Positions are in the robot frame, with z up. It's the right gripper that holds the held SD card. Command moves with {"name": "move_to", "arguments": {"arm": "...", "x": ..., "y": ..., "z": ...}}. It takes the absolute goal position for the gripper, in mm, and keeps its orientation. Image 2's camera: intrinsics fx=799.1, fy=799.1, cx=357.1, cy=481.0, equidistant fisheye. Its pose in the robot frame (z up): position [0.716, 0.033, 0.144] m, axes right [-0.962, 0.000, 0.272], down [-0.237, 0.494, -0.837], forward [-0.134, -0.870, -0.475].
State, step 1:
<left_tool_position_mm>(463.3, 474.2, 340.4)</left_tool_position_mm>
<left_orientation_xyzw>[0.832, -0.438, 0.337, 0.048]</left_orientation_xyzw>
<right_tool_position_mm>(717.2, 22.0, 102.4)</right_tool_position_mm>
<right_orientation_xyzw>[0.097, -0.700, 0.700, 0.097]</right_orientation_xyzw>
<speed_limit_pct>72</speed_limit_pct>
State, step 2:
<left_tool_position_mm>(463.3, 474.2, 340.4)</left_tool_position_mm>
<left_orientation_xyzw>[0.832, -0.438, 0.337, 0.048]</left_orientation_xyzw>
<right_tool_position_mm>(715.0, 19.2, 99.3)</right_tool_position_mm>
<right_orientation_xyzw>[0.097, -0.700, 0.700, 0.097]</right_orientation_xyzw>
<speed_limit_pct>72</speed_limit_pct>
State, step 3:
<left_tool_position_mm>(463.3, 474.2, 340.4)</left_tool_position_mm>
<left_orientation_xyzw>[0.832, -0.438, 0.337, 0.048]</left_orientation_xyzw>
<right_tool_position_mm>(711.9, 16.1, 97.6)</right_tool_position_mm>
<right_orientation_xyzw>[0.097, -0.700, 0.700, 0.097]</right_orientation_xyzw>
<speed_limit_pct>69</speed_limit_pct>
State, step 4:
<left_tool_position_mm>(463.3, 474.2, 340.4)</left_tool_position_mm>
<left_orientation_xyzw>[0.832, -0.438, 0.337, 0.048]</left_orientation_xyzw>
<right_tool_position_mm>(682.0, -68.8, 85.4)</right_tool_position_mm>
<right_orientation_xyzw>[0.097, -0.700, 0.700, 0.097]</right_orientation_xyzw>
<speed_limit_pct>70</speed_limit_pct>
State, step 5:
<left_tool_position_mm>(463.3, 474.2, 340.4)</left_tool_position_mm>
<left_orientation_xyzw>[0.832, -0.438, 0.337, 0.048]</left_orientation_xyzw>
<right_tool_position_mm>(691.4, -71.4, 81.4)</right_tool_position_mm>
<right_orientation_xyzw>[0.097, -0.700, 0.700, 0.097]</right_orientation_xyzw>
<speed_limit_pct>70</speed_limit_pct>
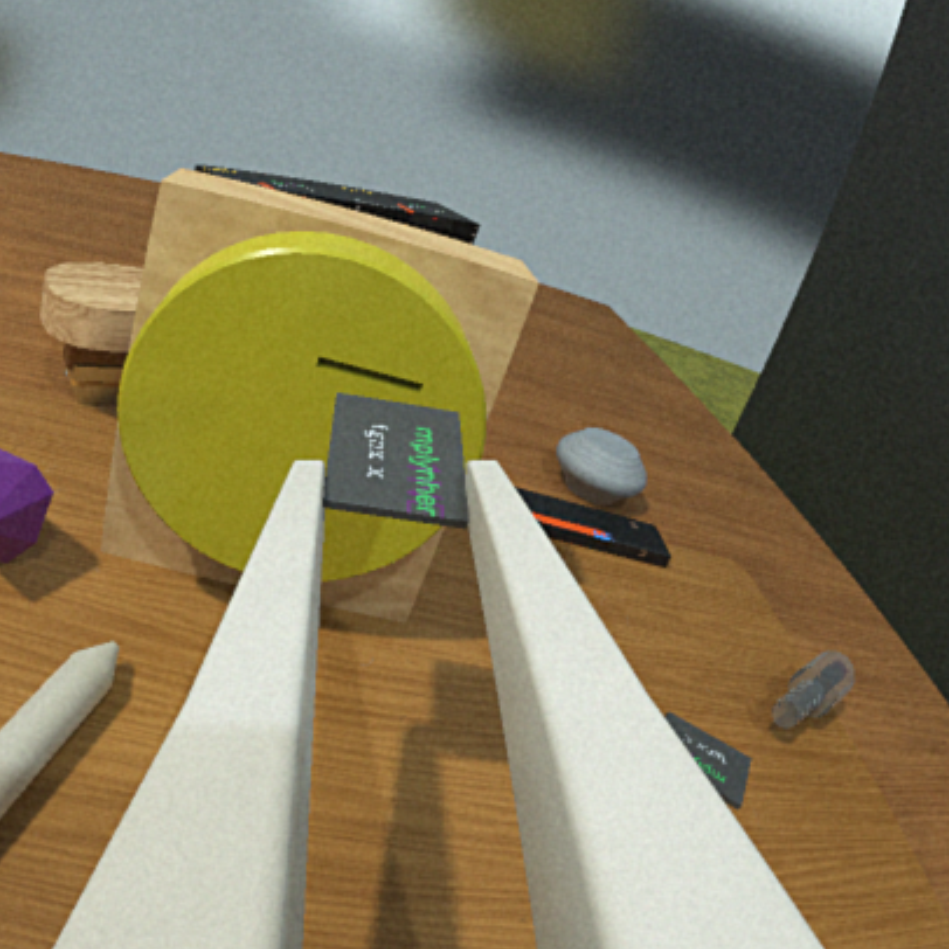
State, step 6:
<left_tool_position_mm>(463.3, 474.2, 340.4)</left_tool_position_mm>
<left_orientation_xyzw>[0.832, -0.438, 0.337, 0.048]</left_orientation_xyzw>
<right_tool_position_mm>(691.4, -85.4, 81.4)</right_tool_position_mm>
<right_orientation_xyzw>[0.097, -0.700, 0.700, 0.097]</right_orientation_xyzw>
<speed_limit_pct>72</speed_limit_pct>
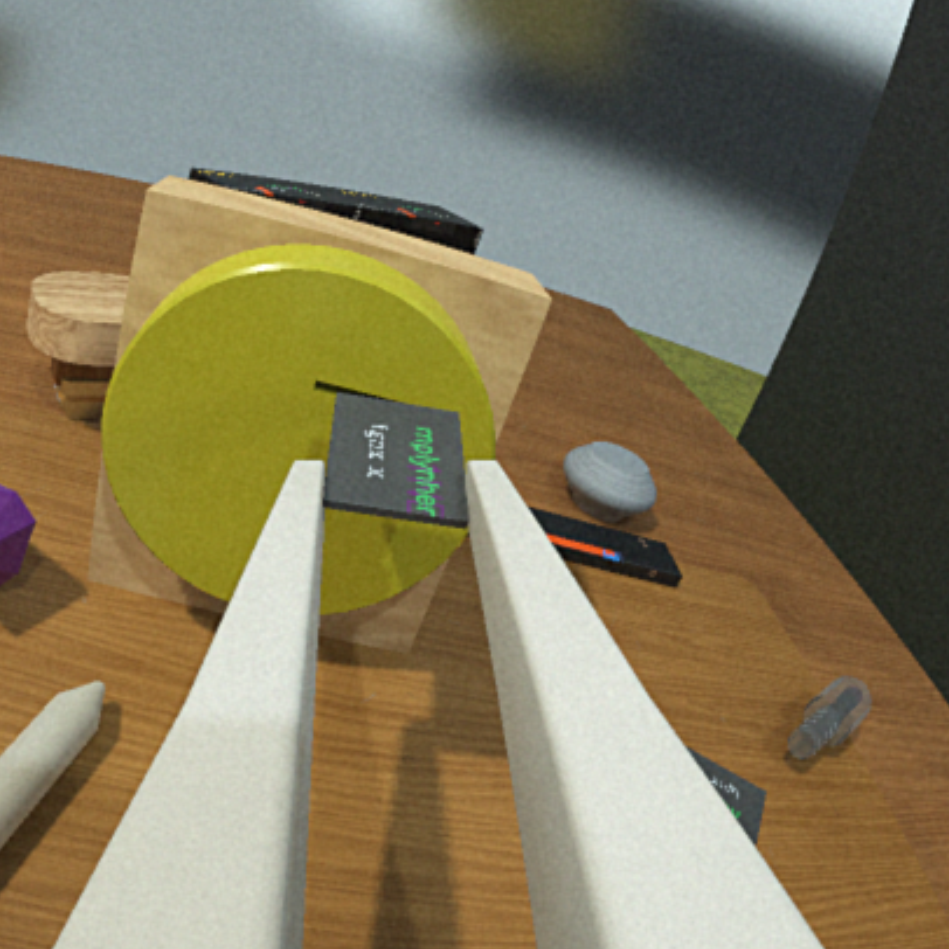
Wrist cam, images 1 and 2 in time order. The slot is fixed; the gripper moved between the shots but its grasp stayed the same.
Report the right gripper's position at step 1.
(717.2, 22.0, 102.4)
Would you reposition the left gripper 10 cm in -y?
{"name": "move_to", "arguments": {"arm": "left", "x": 463.3, "y": 374.2, "z": 340.4}}
